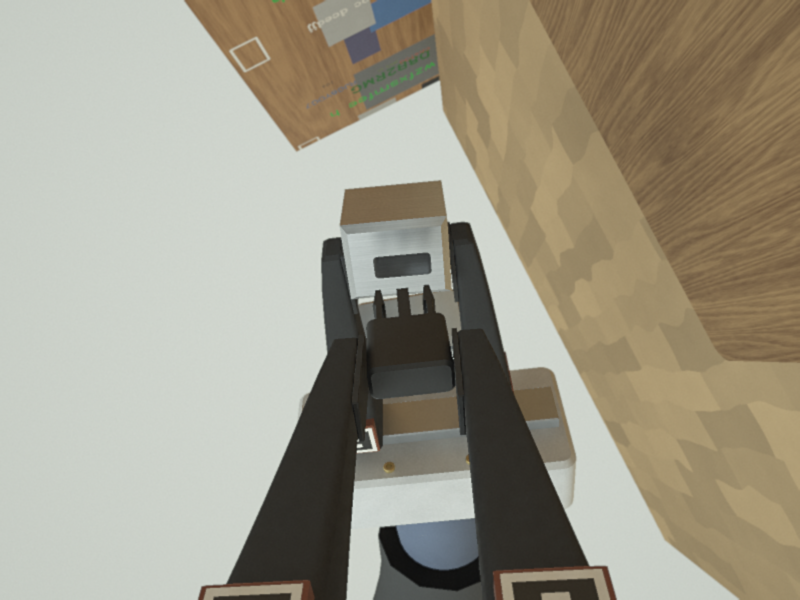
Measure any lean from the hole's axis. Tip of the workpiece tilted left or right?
Left
